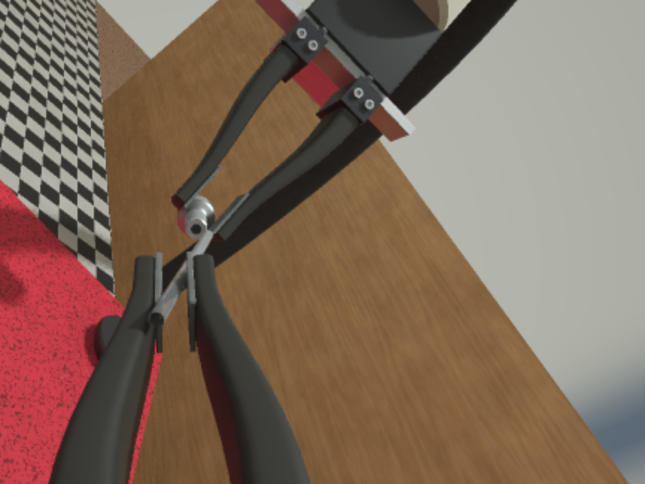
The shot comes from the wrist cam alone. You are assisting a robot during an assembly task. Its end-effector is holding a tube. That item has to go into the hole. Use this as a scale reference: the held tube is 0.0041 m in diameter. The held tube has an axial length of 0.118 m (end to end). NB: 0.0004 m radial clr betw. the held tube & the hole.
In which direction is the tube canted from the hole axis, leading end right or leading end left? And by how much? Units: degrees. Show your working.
Leading end at [208, 234]
50 mm back along its center line: [193, 259]
If it were straight, that would be at [211, 259]
The difference has a component of 18.6 px left
At about 2.83 px/mm, that's 18.6 / 2.83 = 6.6 mm
Its back end leans asin(6.6 / 50) = 8° that way, so its leading end points right
Answer: Right, 8°
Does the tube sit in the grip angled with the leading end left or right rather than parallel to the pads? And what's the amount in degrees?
Right, 10°
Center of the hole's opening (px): [196, 229]
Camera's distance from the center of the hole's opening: 26.7 cm
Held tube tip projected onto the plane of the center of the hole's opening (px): [207, 230]
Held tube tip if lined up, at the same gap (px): [196, 233]
